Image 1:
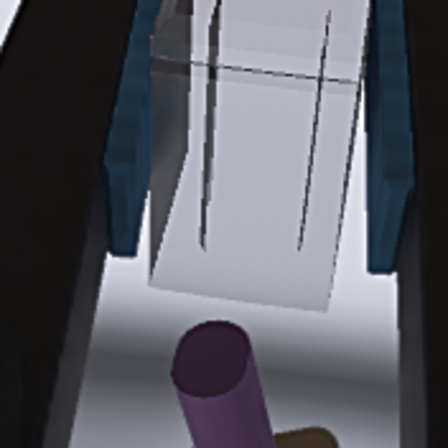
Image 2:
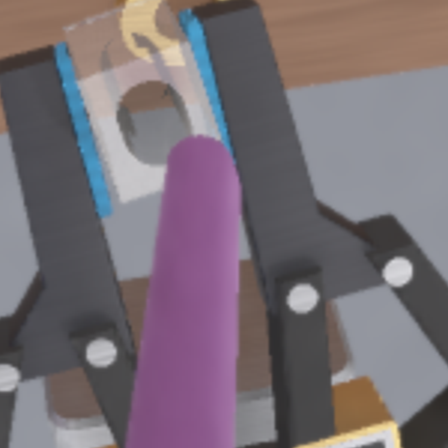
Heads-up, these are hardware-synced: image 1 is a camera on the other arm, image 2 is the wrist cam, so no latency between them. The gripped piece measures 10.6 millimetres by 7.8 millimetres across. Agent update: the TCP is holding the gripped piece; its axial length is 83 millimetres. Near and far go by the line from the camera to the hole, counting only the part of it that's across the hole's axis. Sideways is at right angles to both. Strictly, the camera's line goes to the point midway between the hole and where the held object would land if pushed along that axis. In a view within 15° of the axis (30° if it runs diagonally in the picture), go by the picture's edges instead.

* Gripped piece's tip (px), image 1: [210, 358]
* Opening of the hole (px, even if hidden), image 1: [253, 226]
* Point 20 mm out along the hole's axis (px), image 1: [241, 351]
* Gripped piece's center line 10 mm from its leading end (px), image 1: [225, 409]
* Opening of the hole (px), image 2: [154, 123]
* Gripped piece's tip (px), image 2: [203, 176]
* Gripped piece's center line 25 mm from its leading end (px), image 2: [195, 277]
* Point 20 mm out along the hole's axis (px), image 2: [176, 177]
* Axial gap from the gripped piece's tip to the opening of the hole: 21.4 mm
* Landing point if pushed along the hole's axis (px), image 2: [177, 118]
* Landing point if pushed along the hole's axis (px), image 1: [219, 225]
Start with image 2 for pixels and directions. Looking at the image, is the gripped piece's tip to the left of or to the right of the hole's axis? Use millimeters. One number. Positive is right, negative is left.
3.0
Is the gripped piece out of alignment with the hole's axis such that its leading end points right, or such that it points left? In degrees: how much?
11 deg right
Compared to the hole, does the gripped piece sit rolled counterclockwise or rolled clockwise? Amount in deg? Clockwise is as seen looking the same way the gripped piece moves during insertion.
0 deg
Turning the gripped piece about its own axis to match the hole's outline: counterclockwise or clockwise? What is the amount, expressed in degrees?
0 deg
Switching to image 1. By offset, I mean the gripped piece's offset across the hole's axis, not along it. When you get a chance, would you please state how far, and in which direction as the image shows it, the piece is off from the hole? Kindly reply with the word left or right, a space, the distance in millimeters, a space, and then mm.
left 3.1 mm
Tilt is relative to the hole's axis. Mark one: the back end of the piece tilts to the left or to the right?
right
